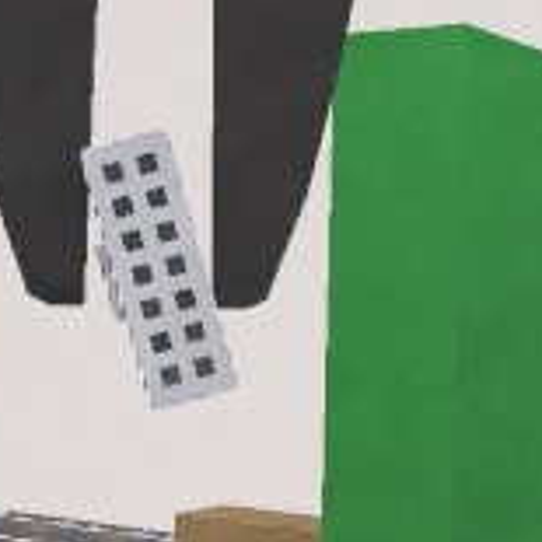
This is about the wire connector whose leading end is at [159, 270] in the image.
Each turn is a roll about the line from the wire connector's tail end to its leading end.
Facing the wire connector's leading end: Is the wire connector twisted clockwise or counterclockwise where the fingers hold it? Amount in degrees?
17° counterclockwise
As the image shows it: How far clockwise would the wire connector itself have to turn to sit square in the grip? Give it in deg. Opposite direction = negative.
17
